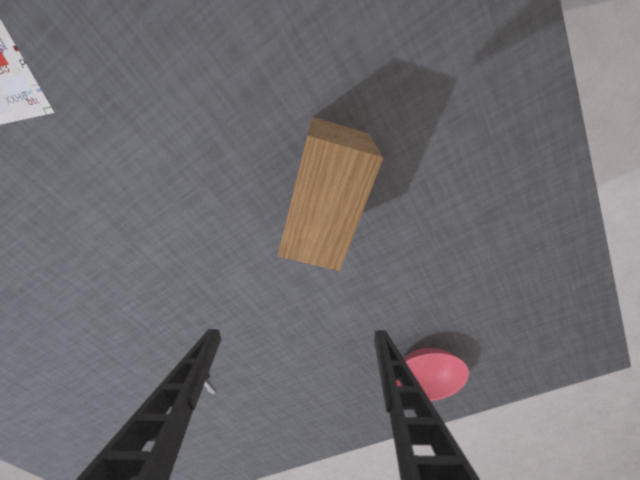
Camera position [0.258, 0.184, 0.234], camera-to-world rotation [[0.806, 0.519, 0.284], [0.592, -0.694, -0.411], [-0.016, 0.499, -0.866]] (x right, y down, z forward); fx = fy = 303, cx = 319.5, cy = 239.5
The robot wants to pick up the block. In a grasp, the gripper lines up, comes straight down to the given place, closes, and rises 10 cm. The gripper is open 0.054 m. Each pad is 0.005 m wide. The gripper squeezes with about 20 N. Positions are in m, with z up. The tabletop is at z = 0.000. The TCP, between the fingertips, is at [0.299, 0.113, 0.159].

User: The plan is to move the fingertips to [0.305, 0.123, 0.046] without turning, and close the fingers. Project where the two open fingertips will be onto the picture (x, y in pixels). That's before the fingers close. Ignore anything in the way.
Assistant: [285, 198] and [367, 198]

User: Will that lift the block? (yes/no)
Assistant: yes
